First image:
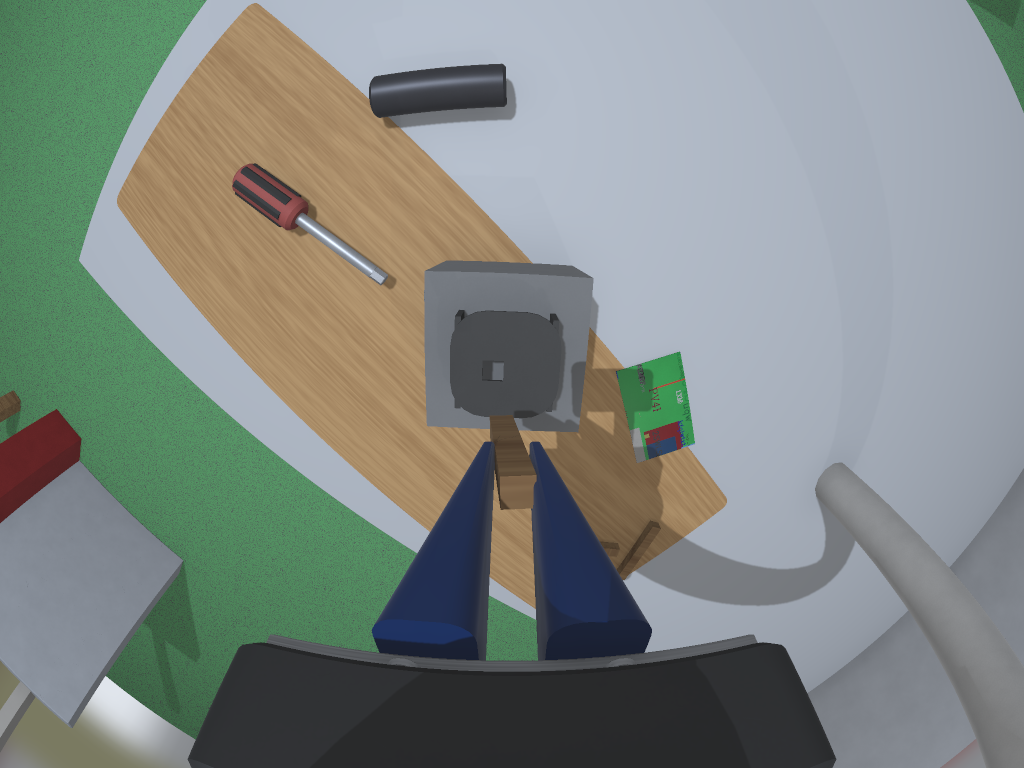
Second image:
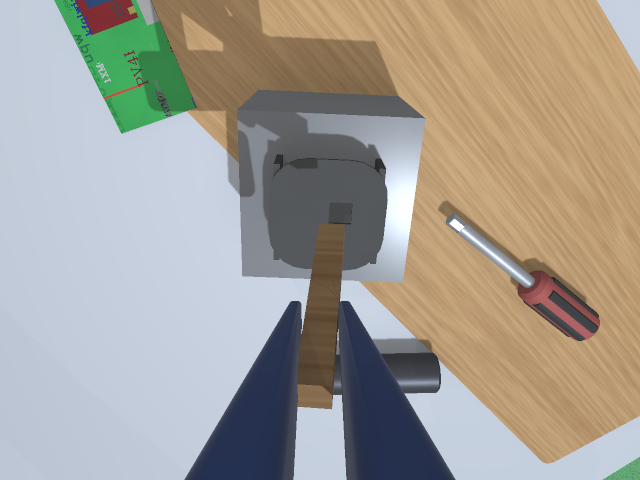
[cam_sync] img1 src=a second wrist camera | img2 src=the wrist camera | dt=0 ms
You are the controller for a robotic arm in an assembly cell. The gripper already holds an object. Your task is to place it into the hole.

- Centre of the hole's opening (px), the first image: [492, 370]
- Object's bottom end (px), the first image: [501, 426]
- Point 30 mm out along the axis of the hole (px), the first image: [490, 392]
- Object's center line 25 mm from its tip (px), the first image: [505, 443]
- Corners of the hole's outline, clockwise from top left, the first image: [482, 360], [503, 361], [503, 381], [481, 380]
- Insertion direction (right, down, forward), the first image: [0.00, -0.35, 0.94]
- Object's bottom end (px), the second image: [331, 234]
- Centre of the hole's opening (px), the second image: [340, 213]
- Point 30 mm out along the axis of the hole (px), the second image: [343, 239]
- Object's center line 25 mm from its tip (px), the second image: [326, 277]
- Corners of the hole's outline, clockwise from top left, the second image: [329, 202], [352, 203], [350, 224], [328, 223]
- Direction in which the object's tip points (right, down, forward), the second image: [0.09, -0.59, 0.80]
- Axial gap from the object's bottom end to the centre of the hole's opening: 45.0 mm
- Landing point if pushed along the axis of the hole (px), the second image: [329, 194]
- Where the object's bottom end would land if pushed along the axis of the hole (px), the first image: [503, 388]
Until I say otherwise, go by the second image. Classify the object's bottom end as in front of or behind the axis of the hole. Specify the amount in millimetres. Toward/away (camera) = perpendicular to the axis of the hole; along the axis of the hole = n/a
In front, 9.7 mm
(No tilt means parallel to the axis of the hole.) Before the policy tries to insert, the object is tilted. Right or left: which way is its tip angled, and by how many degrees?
Right, 5.9 degrees
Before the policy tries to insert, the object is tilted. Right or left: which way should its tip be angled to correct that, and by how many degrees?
Left, 5.9 degrees
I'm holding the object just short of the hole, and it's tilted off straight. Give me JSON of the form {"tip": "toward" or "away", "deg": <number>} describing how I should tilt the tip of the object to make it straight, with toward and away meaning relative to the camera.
{"tip": "away", "deg": 11.2}
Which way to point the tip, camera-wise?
Away from the camera.
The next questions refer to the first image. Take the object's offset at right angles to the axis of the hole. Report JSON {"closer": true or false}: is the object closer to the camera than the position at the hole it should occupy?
{"closer": false}
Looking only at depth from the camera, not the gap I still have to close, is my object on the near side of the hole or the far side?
It's on the far side.
